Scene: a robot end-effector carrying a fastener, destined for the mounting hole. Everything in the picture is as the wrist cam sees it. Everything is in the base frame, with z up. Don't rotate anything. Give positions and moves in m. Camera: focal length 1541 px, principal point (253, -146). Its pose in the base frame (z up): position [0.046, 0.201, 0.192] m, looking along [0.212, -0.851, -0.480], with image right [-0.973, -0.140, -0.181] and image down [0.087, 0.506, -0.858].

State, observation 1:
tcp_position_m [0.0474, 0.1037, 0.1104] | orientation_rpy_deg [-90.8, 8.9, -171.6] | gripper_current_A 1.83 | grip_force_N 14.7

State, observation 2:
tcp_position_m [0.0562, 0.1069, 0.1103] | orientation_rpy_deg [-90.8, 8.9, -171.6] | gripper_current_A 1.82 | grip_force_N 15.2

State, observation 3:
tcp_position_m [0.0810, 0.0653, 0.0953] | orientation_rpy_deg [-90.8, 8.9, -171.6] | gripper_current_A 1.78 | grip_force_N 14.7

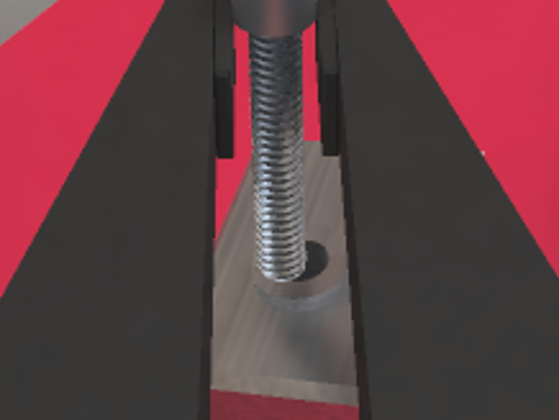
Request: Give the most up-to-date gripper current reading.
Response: 1.78 A
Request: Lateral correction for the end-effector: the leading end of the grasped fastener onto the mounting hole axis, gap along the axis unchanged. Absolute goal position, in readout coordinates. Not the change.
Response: [0.0795, 0.0615, 0.0953]
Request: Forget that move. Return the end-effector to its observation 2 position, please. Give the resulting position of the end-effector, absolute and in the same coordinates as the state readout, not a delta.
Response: [0.0562, 0.1069, 0.1103]
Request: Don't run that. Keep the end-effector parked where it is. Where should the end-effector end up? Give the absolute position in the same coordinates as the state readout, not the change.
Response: [0.0810, 0.0653, 0.0953]
